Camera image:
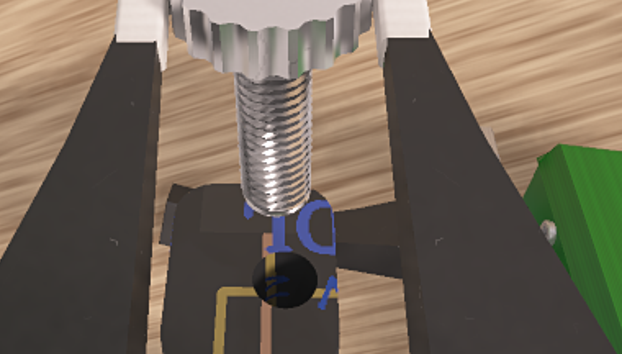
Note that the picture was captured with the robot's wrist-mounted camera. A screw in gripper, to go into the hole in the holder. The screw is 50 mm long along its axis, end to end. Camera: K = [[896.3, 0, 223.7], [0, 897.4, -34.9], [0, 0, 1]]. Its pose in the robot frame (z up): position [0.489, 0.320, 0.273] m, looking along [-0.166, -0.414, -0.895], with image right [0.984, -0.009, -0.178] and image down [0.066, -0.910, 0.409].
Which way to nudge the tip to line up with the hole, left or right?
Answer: Right
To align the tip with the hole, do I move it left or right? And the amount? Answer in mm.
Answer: 1.3 mm right
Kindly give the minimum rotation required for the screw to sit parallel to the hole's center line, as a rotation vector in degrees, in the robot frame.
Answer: [-2, 0, 0]
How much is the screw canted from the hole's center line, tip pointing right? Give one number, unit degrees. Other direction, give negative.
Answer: +0.5
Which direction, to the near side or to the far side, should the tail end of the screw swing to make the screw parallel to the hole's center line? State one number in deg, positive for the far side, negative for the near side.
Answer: +2.2
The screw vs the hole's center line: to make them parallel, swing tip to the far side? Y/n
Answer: No
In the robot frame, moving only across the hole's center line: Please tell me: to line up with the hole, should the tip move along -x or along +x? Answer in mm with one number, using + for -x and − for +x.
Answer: -1.2
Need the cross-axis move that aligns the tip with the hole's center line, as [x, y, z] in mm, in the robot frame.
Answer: [1.2, 0.2, -0.8]
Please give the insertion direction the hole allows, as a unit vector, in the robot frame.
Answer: [0.00, -0.98, -0.20]
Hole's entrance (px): (284, 279)
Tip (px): (276, 189)
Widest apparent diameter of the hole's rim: 66 px
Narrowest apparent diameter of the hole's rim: 57 px
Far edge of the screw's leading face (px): (276, 162)
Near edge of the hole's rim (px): (285, 308)
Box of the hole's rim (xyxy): [252, 251, 317, 308]
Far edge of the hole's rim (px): (284, 251)
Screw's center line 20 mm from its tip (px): (273, 109)
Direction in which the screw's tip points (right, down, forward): [0.06, 0.78, 0.62]
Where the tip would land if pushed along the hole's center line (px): (277, 282)
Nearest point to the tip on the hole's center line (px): (284, 186)
